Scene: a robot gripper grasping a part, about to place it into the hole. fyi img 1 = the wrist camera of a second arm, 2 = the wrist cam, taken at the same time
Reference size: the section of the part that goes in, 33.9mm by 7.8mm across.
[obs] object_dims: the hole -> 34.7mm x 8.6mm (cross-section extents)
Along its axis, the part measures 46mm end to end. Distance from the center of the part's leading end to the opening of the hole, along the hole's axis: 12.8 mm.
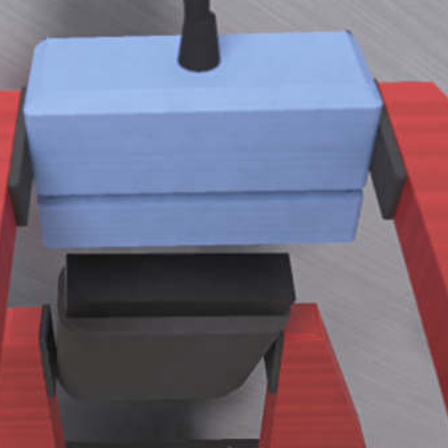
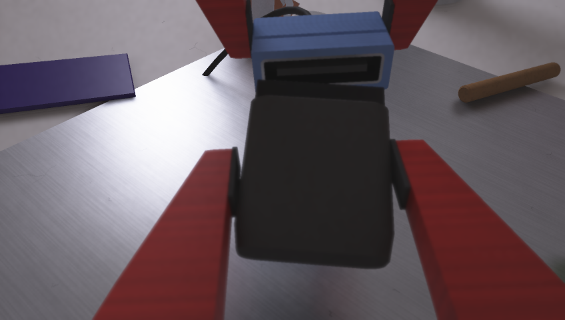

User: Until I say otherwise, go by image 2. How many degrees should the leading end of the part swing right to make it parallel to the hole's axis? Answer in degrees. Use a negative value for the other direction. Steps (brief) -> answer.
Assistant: Leading end at (319, 91)
30 mm back along its center line: (314, 192)
If it were straight, that would be at (331, 168)
The difference has a component of 20.9 px left
At about 4.33 px/mm, that's 20.9 / 4.33 = 4.8 mm
Its tail end leans asin(4.8 / 30) = 9° that way, so its leading end points right
=> -9

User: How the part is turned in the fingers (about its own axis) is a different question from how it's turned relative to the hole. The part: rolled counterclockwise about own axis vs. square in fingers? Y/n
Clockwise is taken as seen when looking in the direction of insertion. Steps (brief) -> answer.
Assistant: Across its leading end, its midline runs from (258, 87) to (381, 95)
Square in the fingers, that would run from (258, 89) to (381, 94)
So it's rolled about 2° clockwise
=> no

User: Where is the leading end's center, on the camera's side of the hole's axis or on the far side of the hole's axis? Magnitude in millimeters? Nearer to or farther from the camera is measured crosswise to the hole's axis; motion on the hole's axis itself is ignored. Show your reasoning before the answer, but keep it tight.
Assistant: Image 2: leading end at (319, 91), hole at (322, 71)
Image 1: leading end at (180, 276), hole at (195, 204)
Let g be the gap along the axis, d the offset away from image 2's camera, and s the offset to the right in image 2
s ≈ -1.7 mm
In image 2 it looks 5.1 mm out along the axis: 0.53 g + 0.85 d + 0.01 s = 5.1
In image 1 it looks 10.6 mm out along the axis: 0.72 g - 0.69 d + 0.05 s = 10.6
Solving: g = 12.9 mm, d = -2.0 mm
=> camera's side, 2.0 mm

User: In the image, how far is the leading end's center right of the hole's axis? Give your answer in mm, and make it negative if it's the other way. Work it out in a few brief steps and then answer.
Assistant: Leading end at (319, 91), hole at (322, 71)
Gap along the axis ≈ 12.8 mm
Pushed straight in, it lands at (315, 66)
Its miss has a component of 5.7 px left
Scale that way ≈ 3.38 px/mm
Offset = 5.7 / 3.38 = 1.7 mm
=> -1.7

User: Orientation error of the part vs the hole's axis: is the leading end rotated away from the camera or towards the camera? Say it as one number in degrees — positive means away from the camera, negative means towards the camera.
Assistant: -18

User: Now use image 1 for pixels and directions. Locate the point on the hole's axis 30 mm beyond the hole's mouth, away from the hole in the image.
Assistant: (191, 338)

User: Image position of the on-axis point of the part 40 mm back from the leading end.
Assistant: (152, 358)

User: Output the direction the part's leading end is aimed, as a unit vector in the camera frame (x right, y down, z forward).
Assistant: [0.08, -0.54, -0.84]

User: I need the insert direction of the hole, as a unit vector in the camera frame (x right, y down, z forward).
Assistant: [-0.03, -0.78, -0.63]

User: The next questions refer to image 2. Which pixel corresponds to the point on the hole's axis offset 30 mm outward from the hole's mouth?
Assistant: (333, 136)

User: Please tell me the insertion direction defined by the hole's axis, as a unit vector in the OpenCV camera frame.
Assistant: [-0.02, -0.70, 0.72]

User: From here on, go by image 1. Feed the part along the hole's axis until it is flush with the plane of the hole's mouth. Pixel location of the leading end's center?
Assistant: (181, 213)

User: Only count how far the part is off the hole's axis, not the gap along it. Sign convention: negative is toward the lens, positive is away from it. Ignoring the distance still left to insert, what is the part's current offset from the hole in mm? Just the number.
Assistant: -1.9

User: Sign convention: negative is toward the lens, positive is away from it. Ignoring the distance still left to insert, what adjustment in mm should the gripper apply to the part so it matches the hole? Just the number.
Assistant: 1.9
